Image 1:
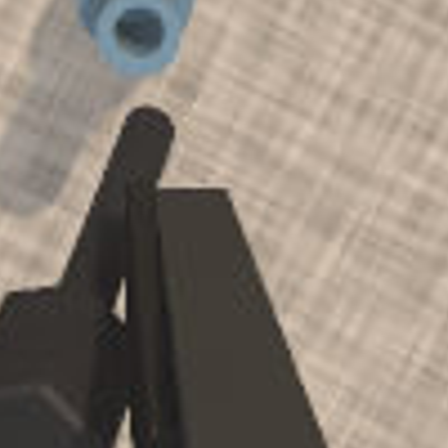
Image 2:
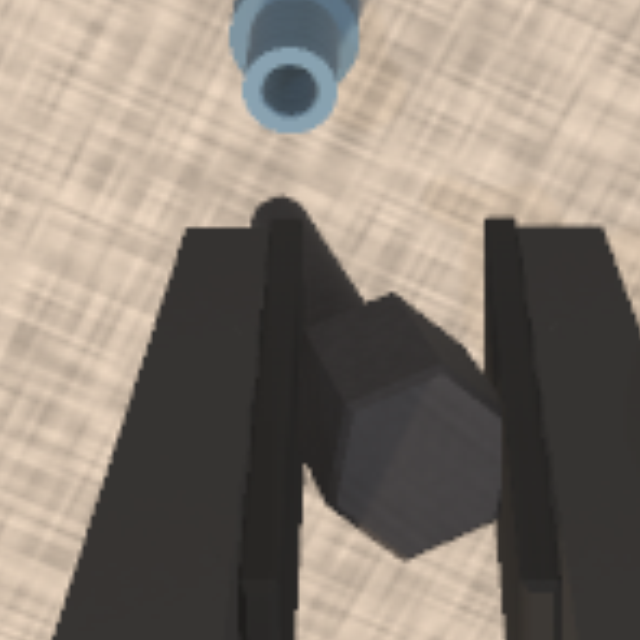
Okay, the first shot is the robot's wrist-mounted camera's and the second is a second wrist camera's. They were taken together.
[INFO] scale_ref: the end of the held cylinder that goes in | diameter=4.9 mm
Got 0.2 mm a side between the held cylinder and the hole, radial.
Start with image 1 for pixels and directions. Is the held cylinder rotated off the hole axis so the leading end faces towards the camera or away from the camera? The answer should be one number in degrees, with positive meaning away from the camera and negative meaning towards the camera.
-8
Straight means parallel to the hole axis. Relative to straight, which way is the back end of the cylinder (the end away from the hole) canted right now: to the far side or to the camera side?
Far side
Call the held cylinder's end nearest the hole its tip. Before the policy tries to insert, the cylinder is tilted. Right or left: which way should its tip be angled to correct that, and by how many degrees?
Left, 15 degrees
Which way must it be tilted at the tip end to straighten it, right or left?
left
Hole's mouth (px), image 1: (139, 33)
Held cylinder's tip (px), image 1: (149, 130)
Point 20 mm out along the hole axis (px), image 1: (147, 105)
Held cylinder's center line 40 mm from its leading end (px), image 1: (44, 407)
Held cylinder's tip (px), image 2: (279, 224)
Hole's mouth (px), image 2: (289, 91)
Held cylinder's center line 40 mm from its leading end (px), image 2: (399, 424)
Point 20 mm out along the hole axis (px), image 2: (281, 192)
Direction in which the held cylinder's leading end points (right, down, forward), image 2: [-0.21, -0.12, 0.97]
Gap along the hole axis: 26 mm
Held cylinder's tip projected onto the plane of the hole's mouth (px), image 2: (290, 89)
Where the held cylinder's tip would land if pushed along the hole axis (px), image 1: (138, 35)
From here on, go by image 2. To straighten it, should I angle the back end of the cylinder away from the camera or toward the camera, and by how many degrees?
Away from the camera, 11 degrees
